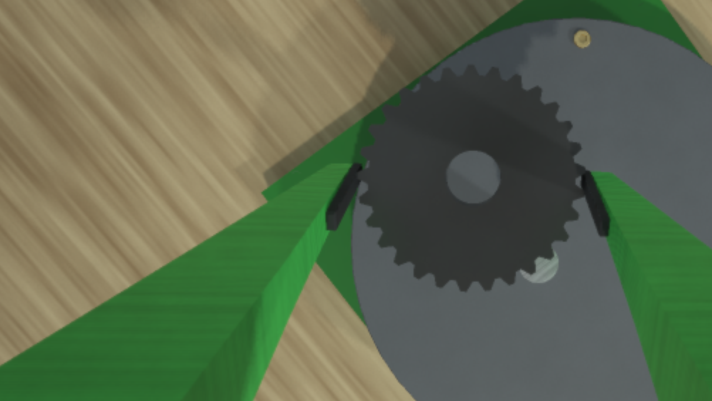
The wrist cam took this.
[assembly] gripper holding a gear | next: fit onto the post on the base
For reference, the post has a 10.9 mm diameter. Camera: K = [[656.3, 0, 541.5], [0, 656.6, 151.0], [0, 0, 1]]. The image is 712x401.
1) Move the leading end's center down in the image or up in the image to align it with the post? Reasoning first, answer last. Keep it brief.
Leading end at [473, 176], post at [538, 263]
Gap along the axis ≈ 5.9 mm
Pushed straight on, it lands at [473, 175]
Its miss has a component of 88.1 px up in the image
Scale that way ≈ 3.7 px/mm
Offset = 88.1 / 3.7 = 23.8 mm
So: down
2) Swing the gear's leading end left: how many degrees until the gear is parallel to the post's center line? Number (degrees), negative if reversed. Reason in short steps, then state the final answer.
Leading end at [473, 176]
10 mm back along its center line: [473, 179]
If it were straight, that would be at [473, 179]
The difference has a component of 0.0 px left
At about 4.12 px/mm, that's 0.0 / 4.12 = 0.0 mm
Its tail end leans asin(0.0 / 10) = 0° that way
So: 0
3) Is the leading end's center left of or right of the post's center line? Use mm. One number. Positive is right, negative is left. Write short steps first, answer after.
Leading end at [473, 176], post at [538, 263]
Gap along the axis ≈ 5.9 mm
Pushed straight on, it lands at [473, 175]
Its miss has a component of 64.7 px left
Scale that way ≈ 3.71 px/mm
Offset = 64.7 / 3.71 = 17.4 mm
So: -17.4
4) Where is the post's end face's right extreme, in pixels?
[558, 262]
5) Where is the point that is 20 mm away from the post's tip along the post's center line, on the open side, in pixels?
[545, 278]
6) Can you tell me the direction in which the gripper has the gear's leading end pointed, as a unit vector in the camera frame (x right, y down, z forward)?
[-0.09, -0.01, 1.00]
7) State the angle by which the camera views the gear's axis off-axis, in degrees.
3
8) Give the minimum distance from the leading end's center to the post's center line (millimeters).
29.5
